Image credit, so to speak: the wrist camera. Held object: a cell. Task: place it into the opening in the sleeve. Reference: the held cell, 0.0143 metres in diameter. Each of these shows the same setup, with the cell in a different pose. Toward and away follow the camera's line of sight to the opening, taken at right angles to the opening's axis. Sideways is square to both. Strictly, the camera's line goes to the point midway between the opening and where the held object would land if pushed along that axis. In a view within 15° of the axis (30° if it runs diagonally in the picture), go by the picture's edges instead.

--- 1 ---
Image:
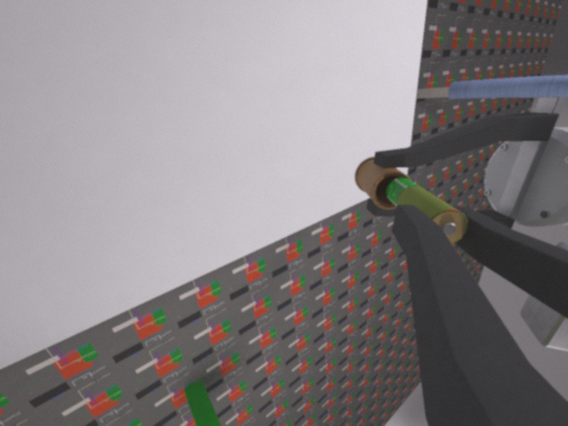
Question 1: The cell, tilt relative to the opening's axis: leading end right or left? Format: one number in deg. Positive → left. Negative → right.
-3
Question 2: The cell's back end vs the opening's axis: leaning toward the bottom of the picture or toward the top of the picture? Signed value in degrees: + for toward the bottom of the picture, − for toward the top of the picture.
-2
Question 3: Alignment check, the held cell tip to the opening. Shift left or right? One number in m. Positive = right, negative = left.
-0.0033
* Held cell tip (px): [399, 190]
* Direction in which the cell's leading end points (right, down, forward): [0.08, -0.36, 0.93]

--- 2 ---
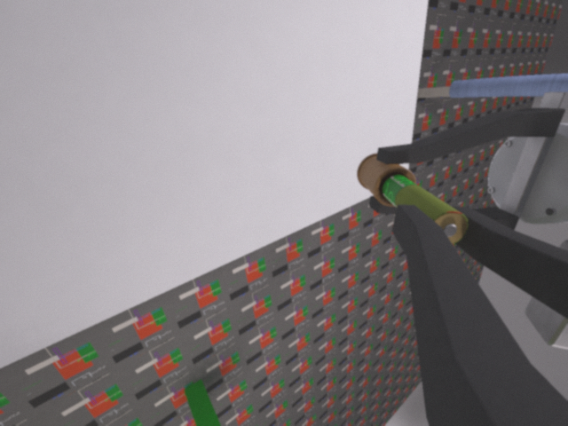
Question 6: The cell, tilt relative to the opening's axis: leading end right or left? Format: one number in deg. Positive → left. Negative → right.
0
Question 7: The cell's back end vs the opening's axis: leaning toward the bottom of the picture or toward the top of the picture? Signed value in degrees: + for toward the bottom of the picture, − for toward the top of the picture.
0
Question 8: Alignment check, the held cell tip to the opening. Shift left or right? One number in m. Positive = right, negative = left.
0.0000
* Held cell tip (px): [395, 187]
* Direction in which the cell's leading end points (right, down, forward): [0.02, -0.39, 0.92]

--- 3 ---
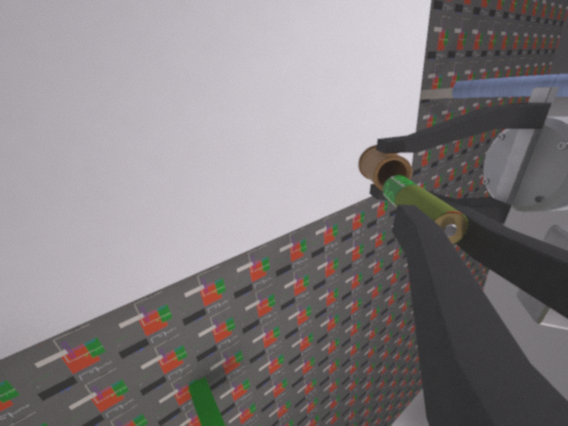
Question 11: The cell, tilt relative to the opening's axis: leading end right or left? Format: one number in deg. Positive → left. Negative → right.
1
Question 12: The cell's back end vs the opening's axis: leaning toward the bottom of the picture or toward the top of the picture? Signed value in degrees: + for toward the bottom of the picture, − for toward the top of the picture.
0
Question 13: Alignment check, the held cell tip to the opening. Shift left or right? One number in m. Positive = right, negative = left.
0.0034
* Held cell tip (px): [395, 187]
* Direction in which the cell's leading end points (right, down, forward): [0.02, -0.39, 0.92]

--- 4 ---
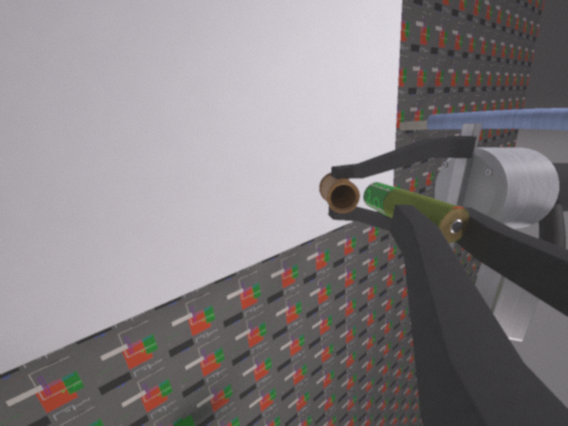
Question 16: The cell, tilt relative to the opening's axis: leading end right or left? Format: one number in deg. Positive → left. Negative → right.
16
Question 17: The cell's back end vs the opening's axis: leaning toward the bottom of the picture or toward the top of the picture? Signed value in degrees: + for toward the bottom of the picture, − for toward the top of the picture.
1
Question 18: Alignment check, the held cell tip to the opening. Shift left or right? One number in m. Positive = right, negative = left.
-0.0099
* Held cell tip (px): [374, 194]
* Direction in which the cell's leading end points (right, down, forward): [-0.25, -0.29, 0.92]

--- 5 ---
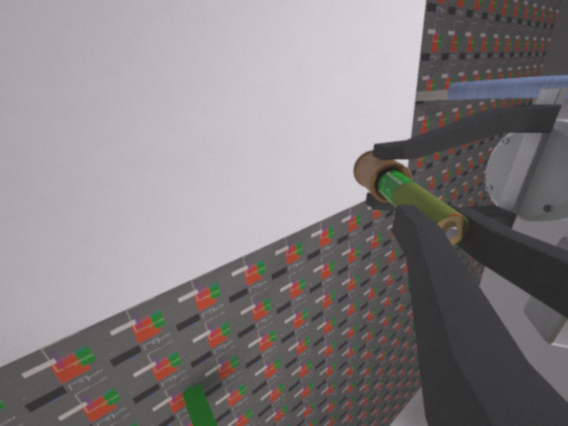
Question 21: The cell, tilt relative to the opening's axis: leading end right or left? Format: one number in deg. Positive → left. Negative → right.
4
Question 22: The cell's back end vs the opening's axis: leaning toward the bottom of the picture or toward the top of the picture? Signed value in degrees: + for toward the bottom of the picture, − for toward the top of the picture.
5
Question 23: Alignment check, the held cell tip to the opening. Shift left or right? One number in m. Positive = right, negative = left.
0.0003
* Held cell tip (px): [391, 183]
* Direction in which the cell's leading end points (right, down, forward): [-0.05, -0.45, 0.89]

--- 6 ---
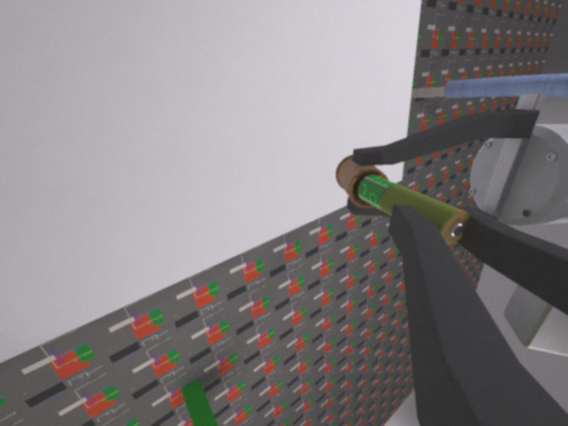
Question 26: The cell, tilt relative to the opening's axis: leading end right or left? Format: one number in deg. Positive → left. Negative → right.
22
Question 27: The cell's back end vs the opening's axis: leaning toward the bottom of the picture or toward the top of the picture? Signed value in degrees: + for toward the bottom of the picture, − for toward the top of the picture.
1
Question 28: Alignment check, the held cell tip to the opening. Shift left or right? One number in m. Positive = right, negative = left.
0.0008
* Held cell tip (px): [369, 187]
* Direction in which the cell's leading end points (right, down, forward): [-0.34, -0.39, 0.85]

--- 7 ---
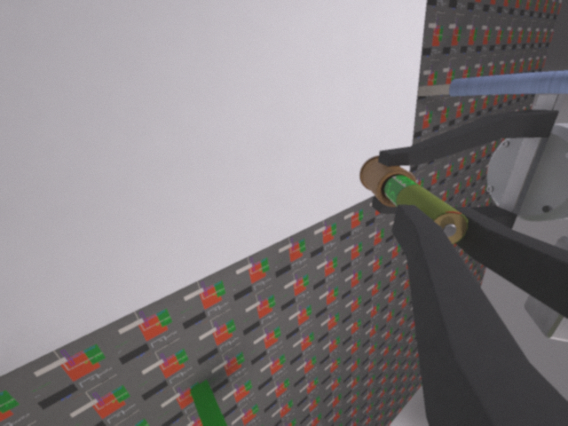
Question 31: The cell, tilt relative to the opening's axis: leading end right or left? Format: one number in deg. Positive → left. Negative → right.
-2
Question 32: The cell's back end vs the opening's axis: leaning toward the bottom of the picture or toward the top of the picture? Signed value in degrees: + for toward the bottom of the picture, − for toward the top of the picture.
0
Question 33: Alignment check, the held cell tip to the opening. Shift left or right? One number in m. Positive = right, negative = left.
0.0023
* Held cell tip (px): [398, 187]
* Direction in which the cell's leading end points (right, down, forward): [0.05, -0.39, 0.92]

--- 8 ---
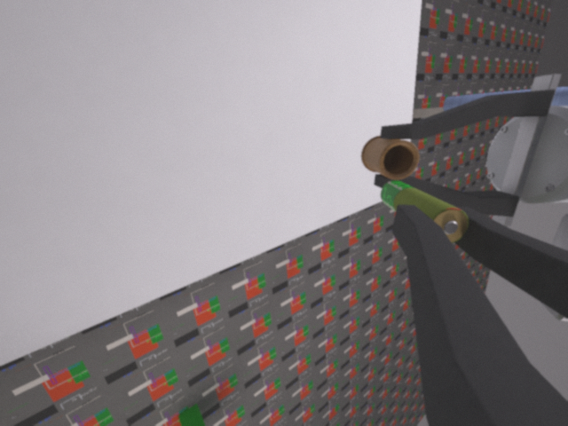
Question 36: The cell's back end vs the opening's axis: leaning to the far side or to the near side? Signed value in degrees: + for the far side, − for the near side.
1
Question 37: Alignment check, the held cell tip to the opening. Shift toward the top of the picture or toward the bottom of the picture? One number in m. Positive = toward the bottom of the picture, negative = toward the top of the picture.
-0.0173
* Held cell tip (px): [393, 193]
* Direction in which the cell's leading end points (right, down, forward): [0.00, -0.32, 0.95]
